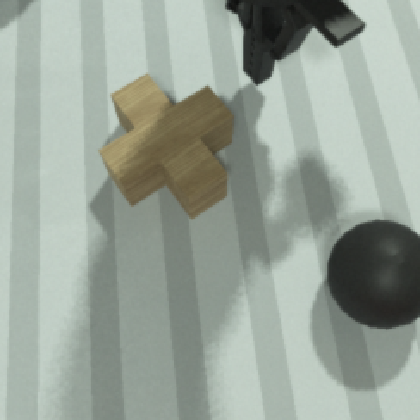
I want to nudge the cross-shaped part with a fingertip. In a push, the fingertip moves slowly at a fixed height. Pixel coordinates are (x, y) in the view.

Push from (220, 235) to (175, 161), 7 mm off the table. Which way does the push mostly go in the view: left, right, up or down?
up

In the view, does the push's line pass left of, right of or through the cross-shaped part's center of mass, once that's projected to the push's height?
Through it

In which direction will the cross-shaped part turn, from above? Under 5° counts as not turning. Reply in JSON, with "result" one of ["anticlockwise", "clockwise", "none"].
{"result": "none"}
